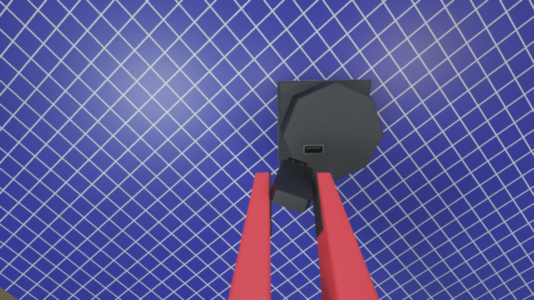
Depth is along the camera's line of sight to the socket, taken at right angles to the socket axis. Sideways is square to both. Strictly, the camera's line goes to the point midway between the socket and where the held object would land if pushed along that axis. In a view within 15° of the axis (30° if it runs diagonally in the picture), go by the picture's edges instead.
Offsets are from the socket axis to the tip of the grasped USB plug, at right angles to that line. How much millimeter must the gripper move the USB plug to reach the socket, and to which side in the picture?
13 mm to the right
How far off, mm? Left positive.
13 mm
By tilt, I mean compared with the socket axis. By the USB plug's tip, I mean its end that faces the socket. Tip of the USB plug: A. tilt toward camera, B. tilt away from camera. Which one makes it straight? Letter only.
A
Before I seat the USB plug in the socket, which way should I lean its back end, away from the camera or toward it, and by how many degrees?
Away from the camera, by 5 degrees.
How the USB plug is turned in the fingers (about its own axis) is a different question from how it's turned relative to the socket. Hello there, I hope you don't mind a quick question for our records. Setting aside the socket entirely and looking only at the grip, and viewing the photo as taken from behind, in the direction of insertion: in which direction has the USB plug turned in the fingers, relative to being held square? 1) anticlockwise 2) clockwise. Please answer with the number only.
2
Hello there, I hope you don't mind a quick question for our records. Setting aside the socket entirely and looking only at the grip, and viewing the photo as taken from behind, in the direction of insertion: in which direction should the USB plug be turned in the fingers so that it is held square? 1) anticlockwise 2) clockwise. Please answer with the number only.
1
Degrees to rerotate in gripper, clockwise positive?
-15°
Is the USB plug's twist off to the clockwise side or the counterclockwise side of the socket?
clockwise
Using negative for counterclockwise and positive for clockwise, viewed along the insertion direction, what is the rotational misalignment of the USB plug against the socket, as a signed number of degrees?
+17°
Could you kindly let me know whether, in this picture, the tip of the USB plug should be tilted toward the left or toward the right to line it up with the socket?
The tip should be tilted toward the left.
